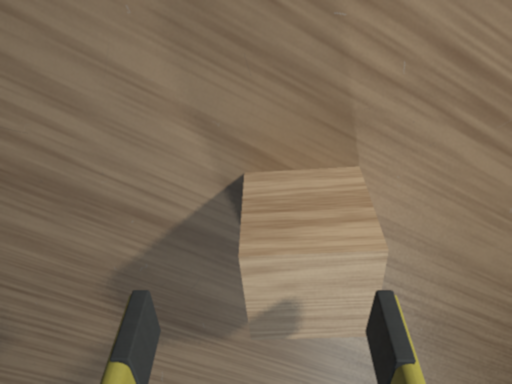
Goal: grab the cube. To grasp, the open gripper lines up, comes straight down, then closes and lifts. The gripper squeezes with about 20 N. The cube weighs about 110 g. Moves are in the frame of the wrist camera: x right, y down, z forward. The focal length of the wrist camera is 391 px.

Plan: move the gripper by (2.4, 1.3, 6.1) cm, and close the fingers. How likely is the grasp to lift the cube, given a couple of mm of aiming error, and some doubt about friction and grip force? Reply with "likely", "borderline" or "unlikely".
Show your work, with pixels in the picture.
Open fingertips: (232, 299) and (382, 299)
Their height above the table: 3.5 cm
Way in: clear.
The fingers overlap it by 2.2 cm from their tips.
Width at the pads: 5.7 cm
Once gripped, the pads press on it head-on.
Weight: about 110 g
Center of mass: (306, 251), 2.6 cm horizontally from the middle of where it's gripped
The pads can hold that.
Answer: likely

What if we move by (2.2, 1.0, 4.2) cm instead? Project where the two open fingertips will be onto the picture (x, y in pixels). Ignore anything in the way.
(225, 304) and (390, 304)

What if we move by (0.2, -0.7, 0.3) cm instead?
(163, 290) and (371, 290)

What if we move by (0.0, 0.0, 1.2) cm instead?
(163, 302) and (360, 302)

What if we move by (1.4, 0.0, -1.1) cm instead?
(189, 321) and (422, 321)
